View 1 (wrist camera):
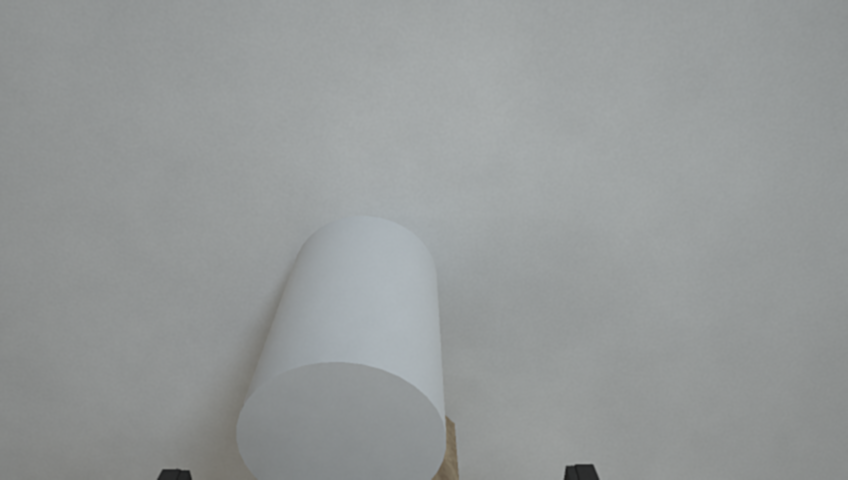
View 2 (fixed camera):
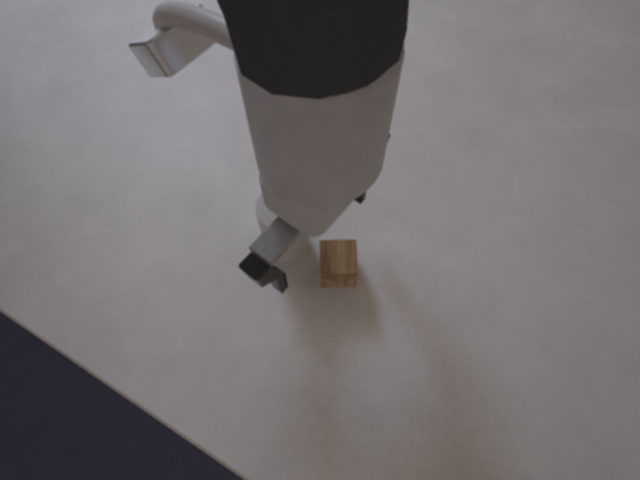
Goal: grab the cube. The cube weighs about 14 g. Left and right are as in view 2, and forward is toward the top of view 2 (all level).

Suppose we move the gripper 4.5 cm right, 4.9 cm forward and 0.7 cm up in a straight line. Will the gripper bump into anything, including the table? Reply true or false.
false
